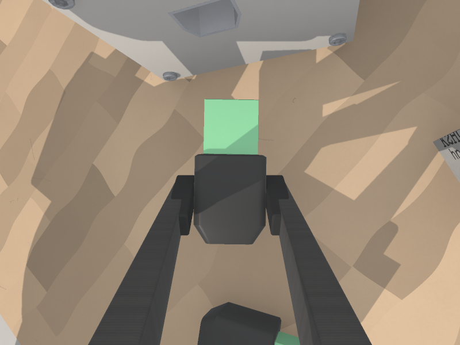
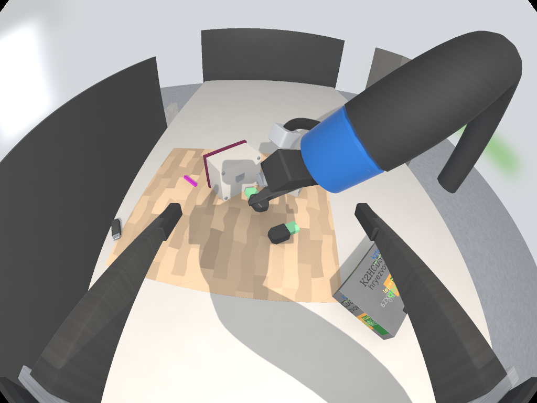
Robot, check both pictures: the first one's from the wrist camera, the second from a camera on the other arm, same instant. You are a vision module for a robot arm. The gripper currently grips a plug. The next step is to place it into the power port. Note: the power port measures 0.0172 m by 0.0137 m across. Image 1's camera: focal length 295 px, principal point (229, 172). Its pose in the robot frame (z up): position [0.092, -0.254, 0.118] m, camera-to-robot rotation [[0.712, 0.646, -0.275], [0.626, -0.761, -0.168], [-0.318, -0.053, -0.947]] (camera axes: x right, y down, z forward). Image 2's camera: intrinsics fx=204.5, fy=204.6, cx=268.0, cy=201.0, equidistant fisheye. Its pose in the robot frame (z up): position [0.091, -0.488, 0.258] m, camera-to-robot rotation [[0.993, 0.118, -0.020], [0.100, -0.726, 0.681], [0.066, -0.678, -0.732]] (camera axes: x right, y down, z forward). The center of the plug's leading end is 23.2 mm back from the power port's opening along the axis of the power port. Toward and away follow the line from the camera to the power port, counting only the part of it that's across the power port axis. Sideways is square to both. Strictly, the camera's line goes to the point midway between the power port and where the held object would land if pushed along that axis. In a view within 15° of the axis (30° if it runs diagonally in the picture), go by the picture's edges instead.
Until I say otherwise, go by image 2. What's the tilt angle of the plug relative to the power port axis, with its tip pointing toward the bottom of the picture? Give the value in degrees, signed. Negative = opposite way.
-5
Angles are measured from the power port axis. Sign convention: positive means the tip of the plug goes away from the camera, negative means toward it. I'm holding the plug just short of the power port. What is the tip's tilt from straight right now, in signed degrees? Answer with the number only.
2
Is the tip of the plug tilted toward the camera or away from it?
away
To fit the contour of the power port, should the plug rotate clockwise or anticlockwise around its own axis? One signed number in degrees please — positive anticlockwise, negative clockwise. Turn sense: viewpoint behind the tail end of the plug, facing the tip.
19
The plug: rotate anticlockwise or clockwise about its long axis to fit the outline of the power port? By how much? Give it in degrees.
Anticlockwise, 19 deg
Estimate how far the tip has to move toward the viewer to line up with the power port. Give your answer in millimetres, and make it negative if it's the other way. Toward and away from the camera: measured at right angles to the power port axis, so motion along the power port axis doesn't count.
11.0
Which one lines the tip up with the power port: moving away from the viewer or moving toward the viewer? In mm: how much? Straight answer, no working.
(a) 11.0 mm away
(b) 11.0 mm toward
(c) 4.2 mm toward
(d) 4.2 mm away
b
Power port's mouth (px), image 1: (209, 19)
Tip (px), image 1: (231, 104)
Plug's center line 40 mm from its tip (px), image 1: (229, 225)
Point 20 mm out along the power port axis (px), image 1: (213, 83)
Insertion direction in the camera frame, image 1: [-0.07, -0.99, 0.08]
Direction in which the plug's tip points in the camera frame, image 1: [0.02, -1.00, 0.04]
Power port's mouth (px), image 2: (240, 178)
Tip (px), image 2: (249, 190)
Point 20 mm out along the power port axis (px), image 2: (247, 184)
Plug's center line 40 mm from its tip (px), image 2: (262, 206)
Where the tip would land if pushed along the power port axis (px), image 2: (240, 183)
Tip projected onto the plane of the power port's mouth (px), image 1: (226, 38)
